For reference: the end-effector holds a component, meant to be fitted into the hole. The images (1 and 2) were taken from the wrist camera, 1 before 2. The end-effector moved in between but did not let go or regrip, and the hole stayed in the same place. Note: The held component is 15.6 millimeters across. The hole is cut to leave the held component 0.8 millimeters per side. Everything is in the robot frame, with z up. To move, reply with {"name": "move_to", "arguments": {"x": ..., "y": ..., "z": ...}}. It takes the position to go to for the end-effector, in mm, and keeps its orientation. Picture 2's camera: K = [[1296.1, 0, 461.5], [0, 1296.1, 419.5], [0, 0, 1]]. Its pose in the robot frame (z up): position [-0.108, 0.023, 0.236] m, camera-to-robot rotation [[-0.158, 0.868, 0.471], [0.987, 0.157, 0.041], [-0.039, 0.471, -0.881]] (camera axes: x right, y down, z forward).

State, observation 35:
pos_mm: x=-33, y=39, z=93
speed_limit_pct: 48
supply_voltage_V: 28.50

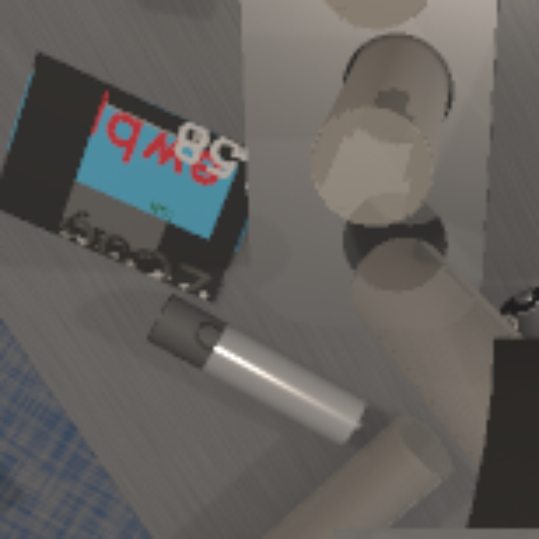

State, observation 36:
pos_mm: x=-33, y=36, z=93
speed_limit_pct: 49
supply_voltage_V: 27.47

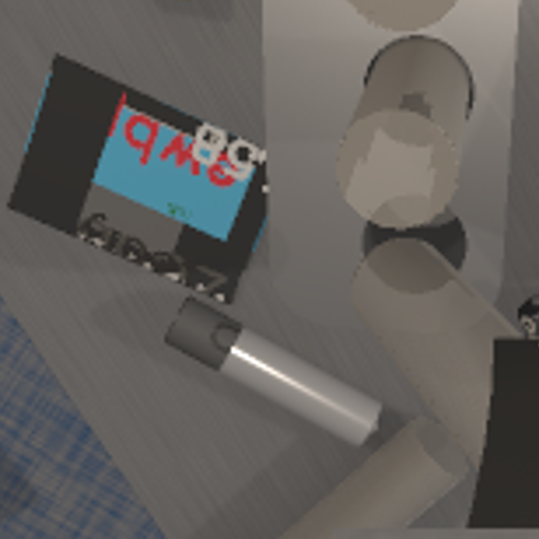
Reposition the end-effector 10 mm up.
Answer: {"name": "move_to", "arguments": {"x": -33, "y": 36, "z": 103}}

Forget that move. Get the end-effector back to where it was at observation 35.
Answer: {"name": "move_to", "arguments": {"x": -33, "y": 39, "z": 93}}

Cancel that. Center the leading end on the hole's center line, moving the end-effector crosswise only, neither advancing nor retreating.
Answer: {"name": "move_to", "arguments": {"x": -33, "y": 37, "z": 93}}
